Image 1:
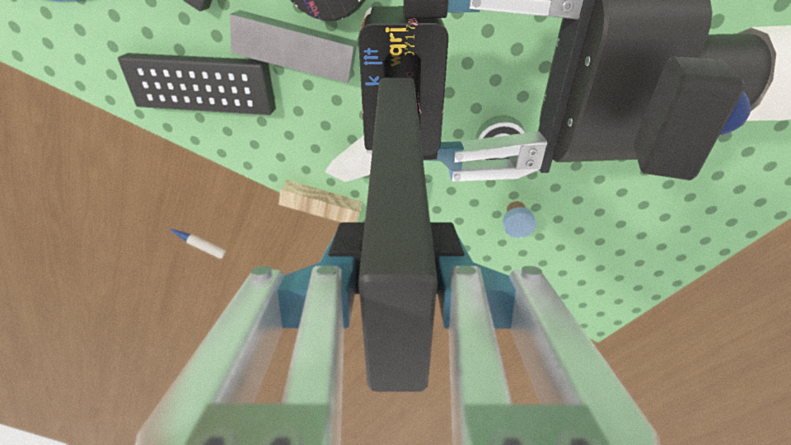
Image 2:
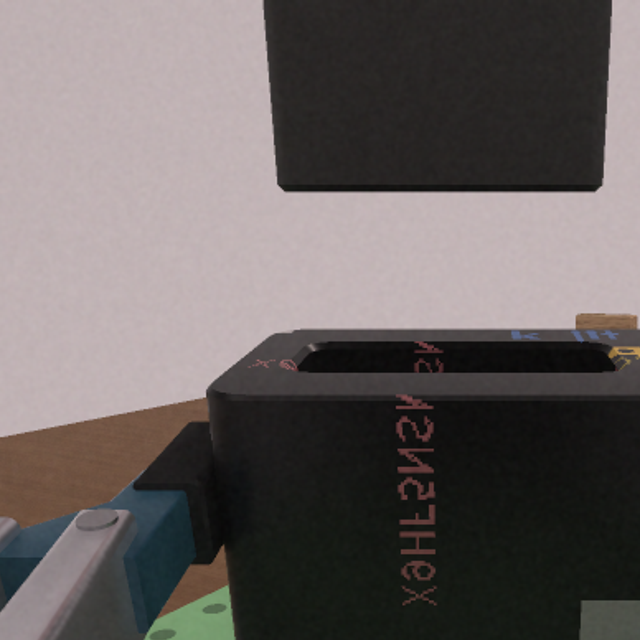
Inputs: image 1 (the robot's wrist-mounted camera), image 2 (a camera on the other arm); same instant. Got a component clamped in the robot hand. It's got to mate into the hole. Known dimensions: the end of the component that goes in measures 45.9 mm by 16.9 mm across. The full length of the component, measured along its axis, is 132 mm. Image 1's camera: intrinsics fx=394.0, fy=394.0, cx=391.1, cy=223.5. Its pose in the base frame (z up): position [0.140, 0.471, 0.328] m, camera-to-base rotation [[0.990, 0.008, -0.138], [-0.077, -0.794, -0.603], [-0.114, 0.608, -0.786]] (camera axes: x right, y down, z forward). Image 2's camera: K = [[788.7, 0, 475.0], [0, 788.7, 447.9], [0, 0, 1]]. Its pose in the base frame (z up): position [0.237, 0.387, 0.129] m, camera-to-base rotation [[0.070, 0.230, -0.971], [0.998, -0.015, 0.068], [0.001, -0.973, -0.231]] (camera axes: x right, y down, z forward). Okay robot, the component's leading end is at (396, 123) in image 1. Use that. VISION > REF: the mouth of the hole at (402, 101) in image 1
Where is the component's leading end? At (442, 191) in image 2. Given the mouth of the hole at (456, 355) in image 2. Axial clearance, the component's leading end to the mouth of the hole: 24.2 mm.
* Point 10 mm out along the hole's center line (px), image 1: (402, 108)
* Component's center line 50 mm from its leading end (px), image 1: (396, 173)
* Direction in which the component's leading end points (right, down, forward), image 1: [0.01, -0.61, 0.79]
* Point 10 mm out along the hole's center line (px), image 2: (456, 290)
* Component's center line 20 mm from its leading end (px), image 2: (440, 41)
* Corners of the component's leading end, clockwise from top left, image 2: (283, 192), (304, 189), (583, 189), (596, 192)
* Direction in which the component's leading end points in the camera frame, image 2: [0.00, 0.94, 0.33]
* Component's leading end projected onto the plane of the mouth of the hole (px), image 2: (444, 351)
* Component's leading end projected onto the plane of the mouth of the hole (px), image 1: (396, 105)
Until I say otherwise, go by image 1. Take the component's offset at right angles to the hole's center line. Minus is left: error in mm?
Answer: -3.2 mm
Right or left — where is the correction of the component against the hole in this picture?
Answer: Right
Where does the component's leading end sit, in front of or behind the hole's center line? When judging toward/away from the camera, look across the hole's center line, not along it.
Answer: Behind
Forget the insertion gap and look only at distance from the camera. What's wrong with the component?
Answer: Too far from the camera.
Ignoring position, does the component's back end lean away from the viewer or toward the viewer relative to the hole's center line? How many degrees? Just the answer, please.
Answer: 0°
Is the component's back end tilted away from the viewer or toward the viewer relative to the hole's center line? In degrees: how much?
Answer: 0°
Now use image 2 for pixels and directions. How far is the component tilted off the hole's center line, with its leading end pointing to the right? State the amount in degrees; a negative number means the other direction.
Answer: 0
